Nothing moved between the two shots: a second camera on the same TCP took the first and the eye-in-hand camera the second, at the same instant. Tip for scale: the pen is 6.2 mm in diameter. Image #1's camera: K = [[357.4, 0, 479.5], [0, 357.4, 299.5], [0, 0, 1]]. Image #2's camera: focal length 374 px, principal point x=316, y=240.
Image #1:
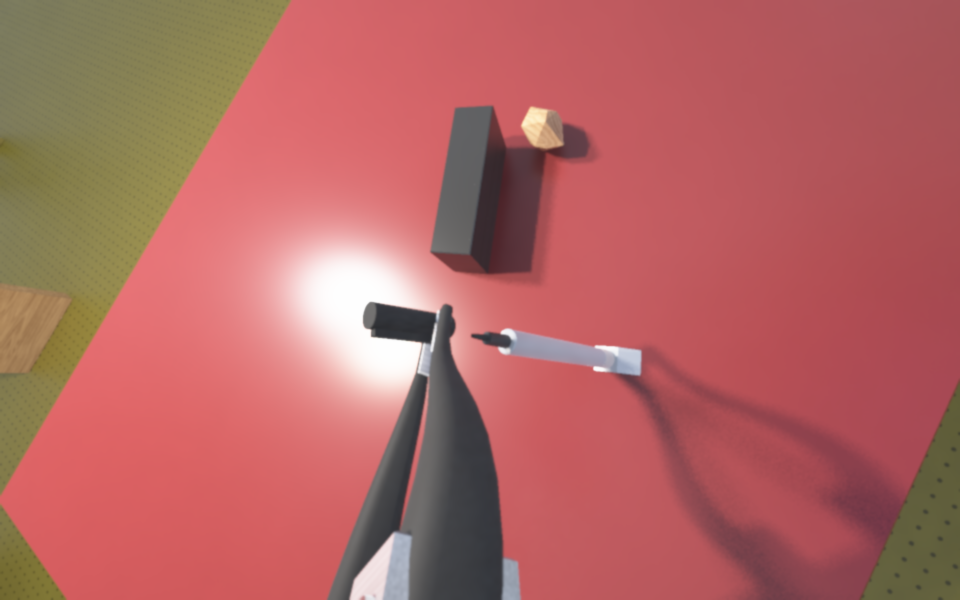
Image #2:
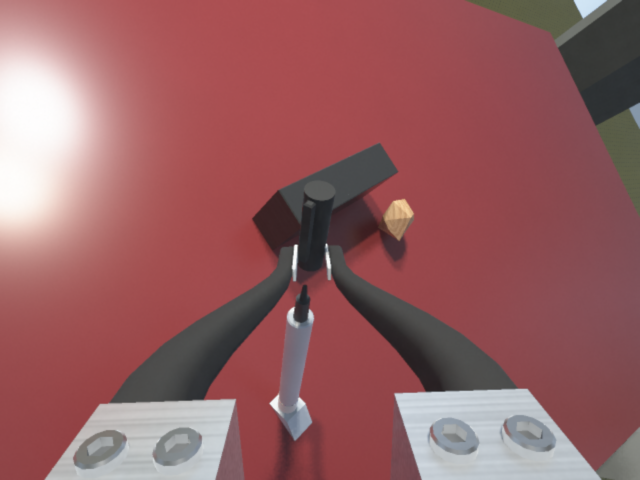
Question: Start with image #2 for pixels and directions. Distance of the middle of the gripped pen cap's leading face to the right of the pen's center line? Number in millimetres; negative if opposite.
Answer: 0.4

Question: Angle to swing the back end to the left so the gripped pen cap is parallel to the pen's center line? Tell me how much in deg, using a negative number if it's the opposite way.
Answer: 0

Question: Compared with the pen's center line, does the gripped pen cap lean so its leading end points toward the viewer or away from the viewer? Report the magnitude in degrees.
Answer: away, 1 degree

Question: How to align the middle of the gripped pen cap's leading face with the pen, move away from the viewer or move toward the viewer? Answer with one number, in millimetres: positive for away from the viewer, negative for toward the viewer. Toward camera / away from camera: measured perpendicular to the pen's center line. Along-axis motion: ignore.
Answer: -1.7

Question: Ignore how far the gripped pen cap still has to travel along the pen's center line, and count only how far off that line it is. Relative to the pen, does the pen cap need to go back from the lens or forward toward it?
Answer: Forward toward the lens, 1.7 mm.
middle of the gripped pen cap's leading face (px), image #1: x=448, y=327
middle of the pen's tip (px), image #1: x=472, y=335
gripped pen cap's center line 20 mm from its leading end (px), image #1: x=401, y=320
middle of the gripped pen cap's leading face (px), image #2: x=309, y=262
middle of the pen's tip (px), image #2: x=305, y=286
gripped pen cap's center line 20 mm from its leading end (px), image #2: x=315, y=220
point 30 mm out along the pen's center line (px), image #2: x=314, y=226
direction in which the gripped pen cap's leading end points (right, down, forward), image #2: [-0.10, 0.69, 0.71]
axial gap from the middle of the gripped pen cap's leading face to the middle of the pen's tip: 11.5 mm
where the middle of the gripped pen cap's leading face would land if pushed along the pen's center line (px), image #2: x=306, y=282
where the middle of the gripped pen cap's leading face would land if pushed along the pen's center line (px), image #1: x=471, y=331

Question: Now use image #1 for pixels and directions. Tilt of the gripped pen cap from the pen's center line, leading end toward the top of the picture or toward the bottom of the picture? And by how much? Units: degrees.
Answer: up, 1 degree

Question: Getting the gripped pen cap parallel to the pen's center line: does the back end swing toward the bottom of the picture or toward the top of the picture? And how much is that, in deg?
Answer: up, 1 degree
